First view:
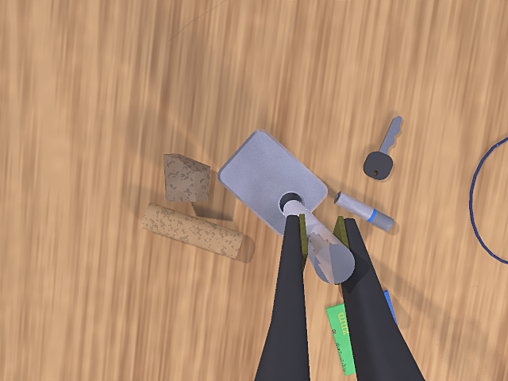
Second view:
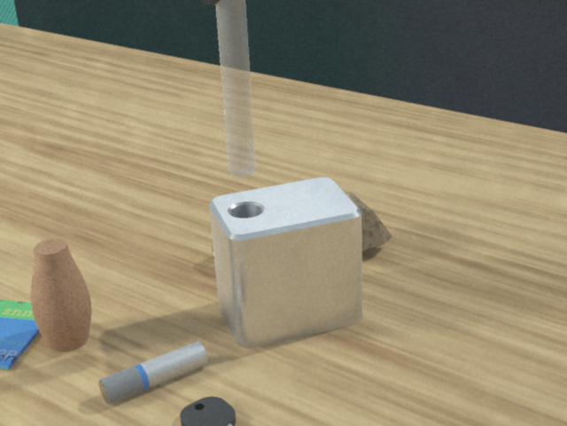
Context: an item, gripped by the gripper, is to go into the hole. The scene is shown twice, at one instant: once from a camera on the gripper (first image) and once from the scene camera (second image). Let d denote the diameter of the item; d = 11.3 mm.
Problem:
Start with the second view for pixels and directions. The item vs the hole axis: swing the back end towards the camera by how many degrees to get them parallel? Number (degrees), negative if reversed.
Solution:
0

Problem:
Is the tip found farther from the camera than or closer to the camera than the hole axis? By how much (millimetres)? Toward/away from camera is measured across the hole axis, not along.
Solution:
Farther, 1 mm

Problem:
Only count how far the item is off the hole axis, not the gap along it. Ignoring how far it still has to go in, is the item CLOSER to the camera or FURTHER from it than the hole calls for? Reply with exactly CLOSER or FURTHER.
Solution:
FURTHER

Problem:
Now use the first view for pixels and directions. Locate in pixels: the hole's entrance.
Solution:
[291, 204]

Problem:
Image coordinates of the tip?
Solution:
[293, 210]

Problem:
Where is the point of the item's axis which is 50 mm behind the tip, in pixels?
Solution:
[306, 226]

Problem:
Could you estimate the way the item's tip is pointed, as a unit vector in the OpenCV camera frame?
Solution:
[-0.01, -0.09, 1.00]

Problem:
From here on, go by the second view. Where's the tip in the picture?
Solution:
[242, 171]

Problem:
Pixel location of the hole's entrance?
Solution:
[246, 209]

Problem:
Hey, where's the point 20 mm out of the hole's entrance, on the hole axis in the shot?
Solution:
[242, 166]

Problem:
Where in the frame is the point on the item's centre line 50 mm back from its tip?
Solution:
[234, 54]

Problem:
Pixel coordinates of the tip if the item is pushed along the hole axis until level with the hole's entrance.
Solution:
[245, 208]

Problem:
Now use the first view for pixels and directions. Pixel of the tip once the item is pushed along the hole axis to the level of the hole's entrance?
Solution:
[290, 205]

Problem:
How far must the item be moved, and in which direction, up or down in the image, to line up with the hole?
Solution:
1 mm up

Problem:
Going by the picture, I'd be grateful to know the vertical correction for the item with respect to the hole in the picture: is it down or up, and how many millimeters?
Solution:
Up, 1 mm

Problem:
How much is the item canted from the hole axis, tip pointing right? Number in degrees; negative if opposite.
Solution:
0
